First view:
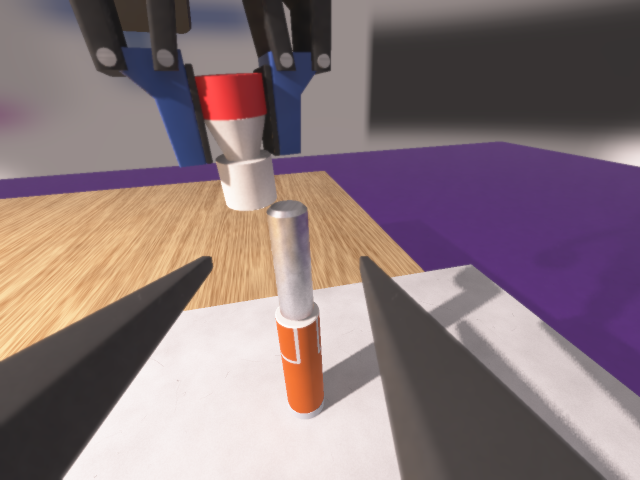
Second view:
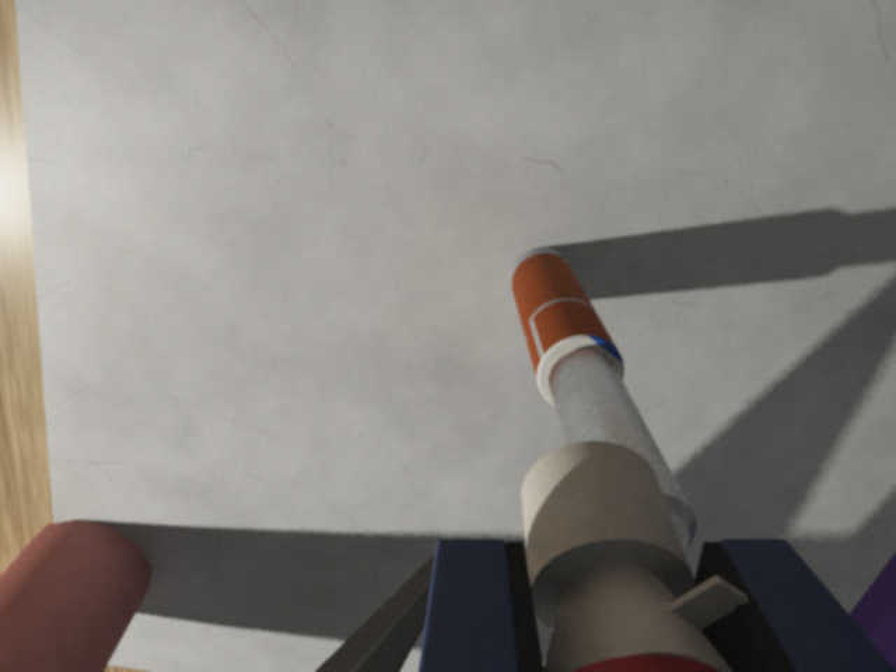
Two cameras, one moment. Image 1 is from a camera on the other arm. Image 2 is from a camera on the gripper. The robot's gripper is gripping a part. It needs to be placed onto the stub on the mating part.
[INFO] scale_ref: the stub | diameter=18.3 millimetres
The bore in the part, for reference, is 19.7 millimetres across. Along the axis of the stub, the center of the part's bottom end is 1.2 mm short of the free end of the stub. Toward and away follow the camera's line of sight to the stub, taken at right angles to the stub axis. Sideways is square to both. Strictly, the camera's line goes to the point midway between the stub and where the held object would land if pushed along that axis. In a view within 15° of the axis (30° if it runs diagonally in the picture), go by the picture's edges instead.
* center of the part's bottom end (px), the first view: (252, 199)
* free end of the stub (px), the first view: (286, 205)
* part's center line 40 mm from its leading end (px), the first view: (233, 104)
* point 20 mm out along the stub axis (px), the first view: (282, 159)
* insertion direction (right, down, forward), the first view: [0.03, 0.89, 0.46]
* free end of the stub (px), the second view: (649, 540)
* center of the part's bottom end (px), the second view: (588, 491)
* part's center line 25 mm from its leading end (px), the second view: (618, 627)
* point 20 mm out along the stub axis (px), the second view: (690, 639)
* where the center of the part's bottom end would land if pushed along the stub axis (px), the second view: (587, 487)
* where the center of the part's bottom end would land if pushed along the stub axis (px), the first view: (252, 202)

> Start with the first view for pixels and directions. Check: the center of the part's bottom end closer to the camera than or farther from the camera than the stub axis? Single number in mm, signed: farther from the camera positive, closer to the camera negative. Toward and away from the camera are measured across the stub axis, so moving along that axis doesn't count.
9

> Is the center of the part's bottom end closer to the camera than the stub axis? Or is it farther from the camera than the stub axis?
farther

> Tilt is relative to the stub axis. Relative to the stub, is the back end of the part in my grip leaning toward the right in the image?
No

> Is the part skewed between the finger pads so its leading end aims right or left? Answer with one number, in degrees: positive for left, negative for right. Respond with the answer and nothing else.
-3

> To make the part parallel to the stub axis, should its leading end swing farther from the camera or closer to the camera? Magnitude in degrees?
closer, 5°

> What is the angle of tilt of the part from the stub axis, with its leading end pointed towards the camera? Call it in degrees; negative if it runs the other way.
-5

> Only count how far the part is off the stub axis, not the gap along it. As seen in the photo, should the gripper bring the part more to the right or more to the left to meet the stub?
It should bring it more to the right.

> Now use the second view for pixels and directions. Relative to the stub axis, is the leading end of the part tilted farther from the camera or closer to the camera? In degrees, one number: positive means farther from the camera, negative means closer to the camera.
-3

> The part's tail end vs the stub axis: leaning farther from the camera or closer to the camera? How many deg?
farther, 3°

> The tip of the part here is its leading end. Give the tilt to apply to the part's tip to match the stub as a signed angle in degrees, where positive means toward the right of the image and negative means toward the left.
-4°

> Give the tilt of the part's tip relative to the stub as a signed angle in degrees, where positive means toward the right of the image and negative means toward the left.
+4°
